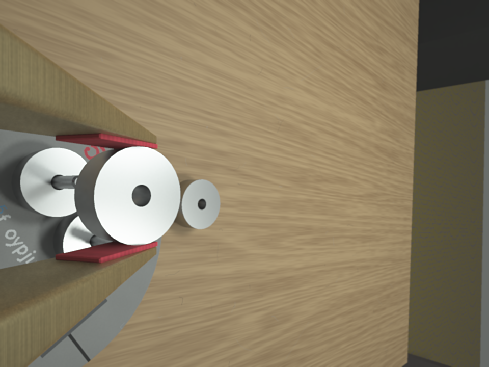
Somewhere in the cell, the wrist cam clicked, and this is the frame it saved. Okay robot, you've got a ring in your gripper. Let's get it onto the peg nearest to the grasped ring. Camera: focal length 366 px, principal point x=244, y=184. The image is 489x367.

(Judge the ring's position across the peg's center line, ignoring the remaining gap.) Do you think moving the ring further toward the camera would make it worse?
Yes
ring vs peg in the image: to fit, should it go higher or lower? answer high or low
high
